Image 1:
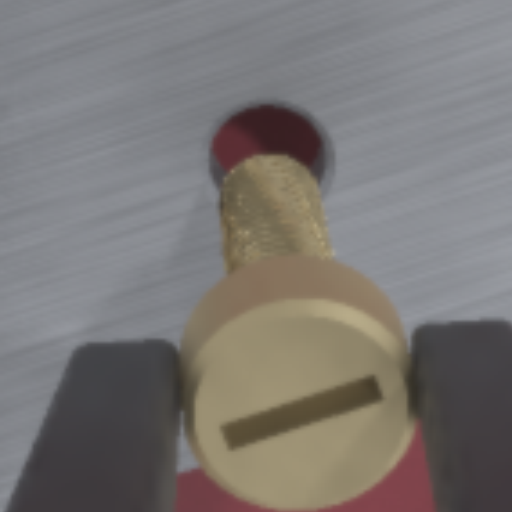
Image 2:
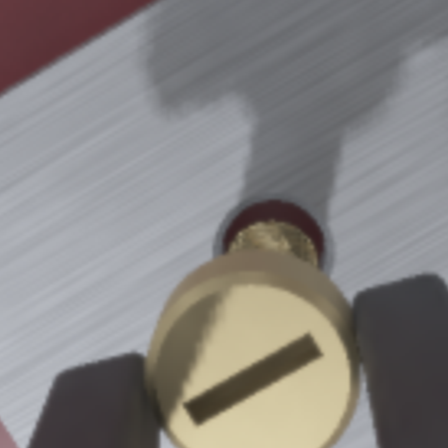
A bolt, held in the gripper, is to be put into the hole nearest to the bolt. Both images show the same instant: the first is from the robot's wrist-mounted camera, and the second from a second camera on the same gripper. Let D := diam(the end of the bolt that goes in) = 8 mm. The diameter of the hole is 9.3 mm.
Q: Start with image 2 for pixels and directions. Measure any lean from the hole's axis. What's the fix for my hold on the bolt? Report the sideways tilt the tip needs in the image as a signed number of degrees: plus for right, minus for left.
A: -2°
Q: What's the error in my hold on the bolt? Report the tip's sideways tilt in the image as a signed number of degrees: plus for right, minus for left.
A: 2°
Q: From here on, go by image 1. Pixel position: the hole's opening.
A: (267, 163)
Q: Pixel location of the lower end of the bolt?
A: (268, 200)
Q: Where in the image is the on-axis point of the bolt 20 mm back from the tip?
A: (286, 311)
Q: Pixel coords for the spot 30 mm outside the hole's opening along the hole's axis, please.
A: (274, 329)
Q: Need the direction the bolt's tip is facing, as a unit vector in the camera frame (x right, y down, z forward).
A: [-0.09, -0.42, 0.90]
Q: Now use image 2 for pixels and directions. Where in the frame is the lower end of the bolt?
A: (272, 264)
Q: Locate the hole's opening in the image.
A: (273, 253)
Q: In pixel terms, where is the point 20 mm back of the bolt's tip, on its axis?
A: (262, 324)
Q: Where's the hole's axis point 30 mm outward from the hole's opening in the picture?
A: (274, 338)
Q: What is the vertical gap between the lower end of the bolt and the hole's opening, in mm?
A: 6
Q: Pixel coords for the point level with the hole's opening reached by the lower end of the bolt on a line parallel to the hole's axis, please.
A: (272, 249)
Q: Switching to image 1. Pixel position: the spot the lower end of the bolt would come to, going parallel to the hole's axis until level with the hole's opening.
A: (267, 168)
